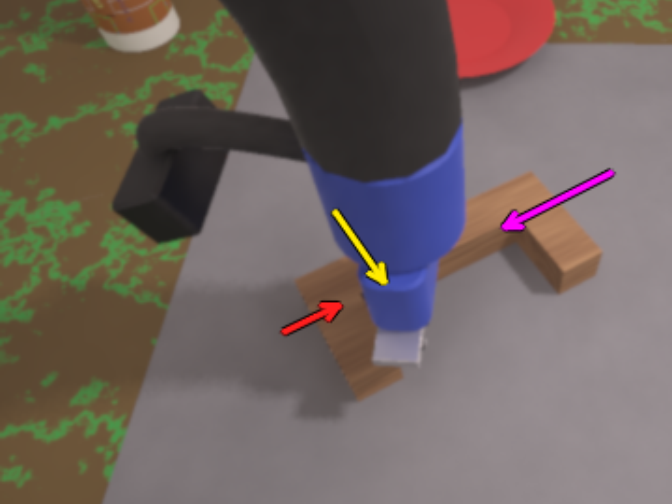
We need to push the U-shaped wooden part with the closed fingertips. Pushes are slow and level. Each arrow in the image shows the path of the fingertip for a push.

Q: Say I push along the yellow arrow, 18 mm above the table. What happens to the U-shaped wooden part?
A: It slides, and turns counterclockwise by about 20° (seen from above).
